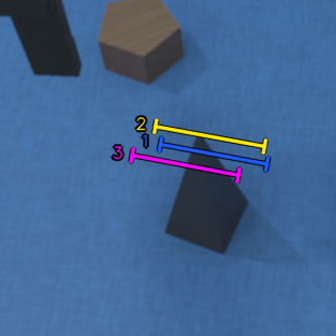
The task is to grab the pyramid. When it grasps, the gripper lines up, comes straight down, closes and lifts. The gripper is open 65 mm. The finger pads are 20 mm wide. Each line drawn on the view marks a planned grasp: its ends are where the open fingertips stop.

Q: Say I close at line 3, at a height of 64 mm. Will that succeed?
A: Yes
